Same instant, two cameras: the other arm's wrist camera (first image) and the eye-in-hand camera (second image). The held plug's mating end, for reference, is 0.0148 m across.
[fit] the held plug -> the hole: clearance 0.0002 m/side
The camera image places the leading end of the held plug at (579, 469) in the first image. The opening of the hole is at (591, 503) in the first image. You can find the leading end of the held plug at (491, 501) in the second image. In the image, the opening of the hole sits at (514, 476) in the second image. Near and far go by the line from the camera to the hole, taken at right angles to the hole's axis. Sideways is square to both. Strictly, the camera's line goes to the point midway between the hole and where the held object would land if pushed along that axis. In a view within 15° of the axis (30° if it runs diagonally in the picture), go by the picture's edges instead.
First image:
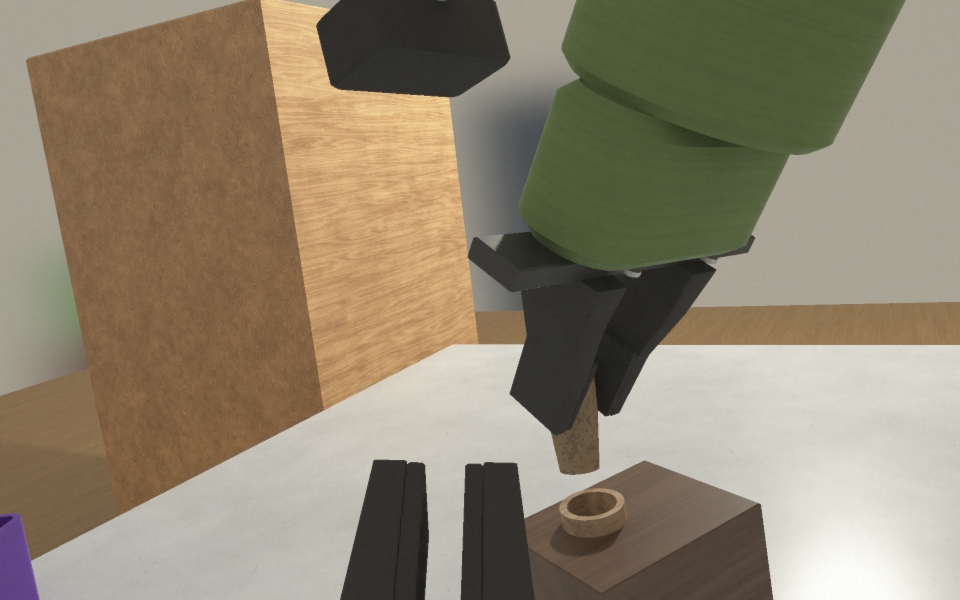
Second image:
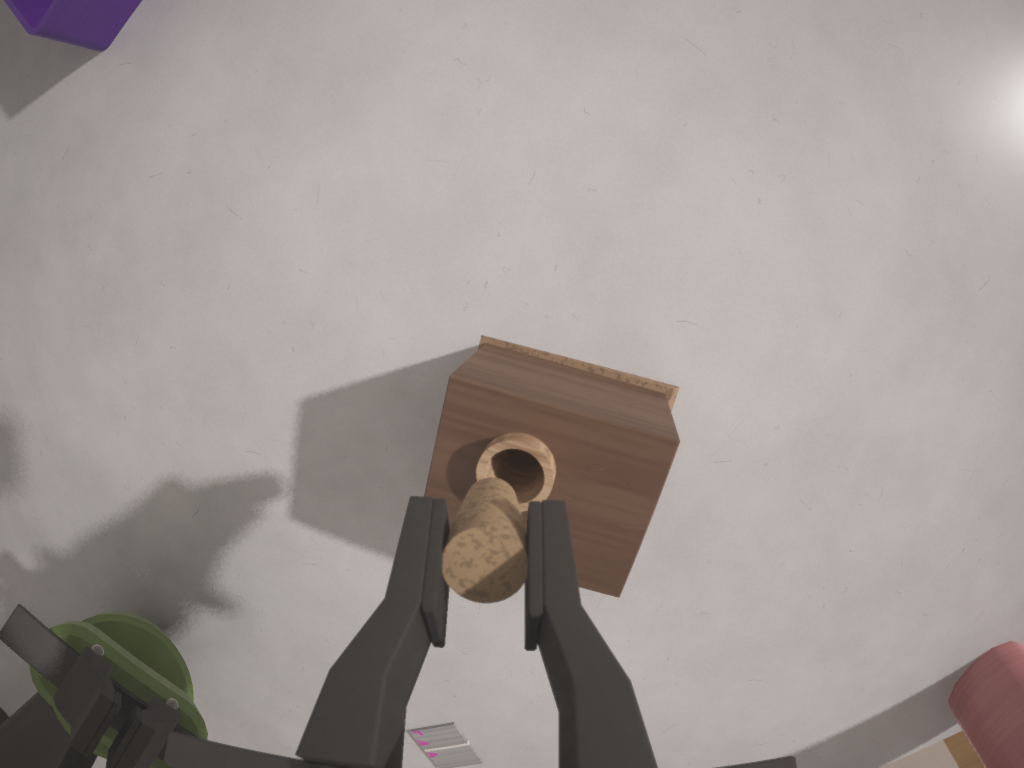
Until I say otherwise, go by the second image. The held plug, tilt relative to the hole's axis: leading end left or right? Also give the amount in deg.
7° left
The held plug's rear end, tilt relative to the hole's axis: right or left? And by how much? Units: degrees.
7° right
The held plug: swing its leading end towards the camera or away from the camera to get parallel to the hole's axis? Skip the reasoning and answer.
Towards
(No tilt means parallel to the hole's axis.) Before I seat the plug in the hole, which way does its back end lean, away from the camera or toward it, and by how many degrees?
Toward the camera, by 8 degrees.
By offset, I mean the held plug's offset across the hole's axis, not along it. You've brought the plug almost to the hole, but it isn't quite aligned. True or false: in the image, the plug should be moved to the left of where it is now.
False
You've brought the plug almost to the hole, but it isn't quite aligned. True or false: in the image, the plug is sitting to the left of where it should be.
True
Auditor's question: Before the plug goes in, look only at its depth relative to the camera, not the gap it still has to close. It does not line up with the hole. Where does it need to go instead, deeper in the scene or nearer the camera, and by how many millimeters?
Nearer the camera, 1.9 mm
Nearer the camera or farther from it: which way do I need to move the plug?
Nearer the camera.
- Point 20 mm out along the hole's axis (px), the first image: (580, 442)
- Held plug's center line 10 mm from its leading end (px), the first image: (575, 435)
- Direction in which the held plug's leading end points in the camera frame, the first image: [0.14, 0.99, 0.04]
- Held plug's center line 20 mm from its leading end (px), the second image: (487, 537)
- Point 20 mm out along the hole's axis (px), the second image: (499, 513)
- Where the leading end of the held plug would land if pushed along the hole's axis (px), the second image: (501, 478)
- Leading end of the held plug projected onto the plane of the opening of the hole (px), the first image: (586, 509)
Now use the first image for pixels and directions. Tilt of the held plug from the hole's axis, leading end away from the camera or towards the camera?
Towards
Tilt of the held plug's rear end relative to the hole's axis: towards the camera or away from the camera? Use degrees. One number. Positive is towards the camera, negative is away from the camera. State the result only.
-10
